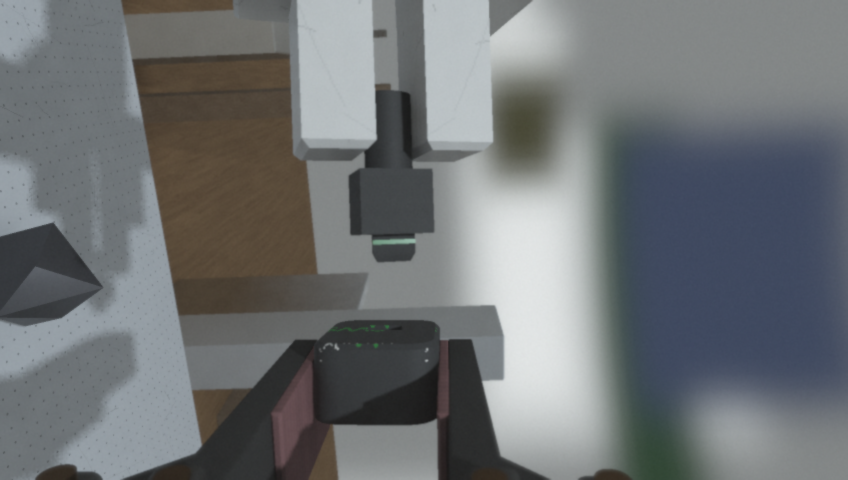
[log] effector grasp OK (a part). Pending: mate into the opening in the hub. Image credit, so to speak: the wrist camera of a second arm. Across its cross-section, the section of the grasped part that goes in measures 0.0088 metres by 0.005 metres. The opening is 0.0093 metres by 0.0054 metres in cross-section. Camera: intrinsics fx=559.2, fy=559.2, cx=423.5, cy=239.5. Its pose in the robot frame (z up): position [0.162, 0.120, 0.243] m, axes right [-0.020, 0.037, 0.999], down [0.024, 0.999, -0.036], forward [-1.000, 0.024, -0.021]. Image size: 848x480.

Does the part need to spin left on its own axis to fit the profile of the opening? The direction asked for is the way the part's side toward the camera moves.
Yes
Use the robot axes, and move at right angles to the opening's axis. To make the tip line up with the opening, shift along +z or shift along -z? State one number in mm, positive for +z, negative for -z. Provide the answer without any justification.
-3
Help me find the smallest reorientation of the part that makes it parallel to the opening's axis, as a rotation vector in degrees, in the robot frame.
[-1, 0, 1]
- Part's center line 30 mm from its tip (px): (387, 115)
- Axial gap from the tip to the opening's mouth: 16 mm
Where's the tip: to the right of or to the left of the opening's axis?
Right
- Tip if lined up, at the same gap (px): (383, 257)
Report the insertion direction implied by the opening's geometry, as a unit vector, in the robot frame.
[0.00, 1.00, -0.03]
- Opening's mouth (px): (384, 327)
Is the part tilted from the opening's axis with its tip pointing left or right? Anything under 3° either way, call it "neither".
neither
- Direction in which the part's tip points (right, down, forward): [0.03, 1.00, 0.01]
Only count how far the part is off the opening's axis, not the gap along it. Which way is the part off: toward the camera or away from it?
Toward the camera, 14 mm.
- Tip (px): (391, 261)
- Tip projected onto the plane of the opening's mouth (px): (392, 339)
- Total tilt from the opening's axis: 2°
